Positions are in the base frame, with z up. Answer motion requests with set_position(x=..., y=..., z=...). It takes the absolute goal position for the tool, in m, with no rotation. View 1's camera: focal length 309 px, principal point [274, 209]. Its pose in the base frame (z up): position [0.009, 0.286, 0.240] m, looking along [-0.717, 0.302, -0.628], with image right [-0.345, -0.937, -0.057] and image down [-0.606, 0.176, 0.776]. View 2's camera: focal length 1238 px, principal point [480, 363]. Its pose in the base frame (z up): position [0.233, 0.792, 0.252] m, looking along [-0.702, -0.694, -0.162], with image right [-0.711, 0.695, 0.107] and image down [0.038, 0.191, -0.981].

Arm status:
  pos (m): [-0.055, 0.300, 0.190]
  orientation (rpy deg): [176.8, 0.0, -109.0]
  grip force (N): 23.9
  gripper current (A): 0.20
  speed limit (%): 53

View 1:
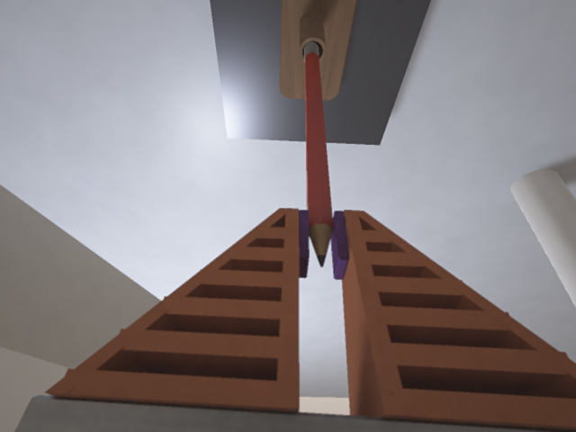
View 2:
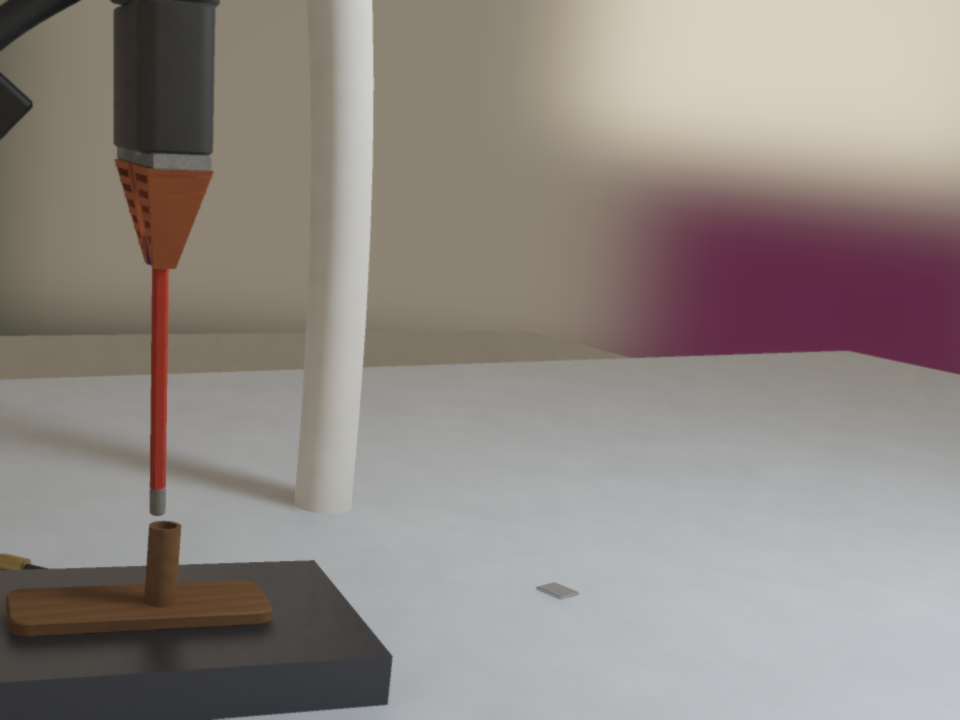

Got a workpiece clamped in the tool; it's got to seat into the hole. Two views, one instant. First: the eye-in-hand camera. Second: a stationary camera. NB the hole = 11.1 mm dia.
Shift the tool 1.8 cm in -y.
set_position(x=-0.055, y=0.282, z=0.190)
